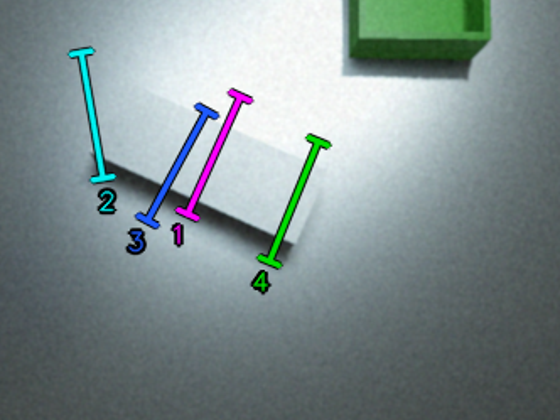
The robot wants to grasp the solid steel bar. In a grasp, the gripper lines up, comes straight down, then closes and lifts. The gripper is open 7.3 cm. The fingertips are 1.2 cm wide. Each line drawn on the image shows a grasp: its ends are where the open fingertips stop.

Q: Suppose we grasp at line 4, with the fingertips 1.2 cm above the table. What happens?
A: It swings in the fingers, since they grip too far from its center of mass.
